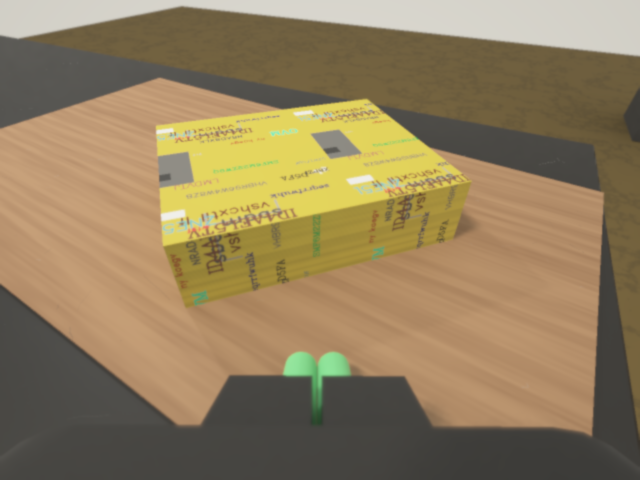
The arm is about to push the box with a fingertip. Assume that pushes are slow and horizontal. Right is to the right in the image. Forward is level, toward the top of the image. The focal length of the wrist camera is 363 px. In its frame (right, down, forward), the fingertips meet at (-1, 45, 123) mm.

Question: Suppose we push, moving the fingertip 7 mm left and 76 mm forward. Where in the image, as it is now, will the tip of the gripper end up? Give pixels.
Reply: (303, 231)

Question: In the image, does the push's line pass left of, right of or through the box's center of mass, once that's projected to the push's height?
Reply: Through it

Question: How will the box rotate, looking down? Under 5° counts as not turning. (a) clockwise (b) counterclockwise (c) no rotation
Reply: c

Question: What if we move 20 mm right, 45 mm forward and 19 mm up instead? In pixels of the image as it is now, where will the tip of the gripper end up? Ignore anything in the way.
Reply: (368, 242)

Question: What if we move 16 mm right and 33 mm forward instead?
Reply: (355, 297)

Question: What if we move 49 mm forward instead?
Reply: (318, 269)
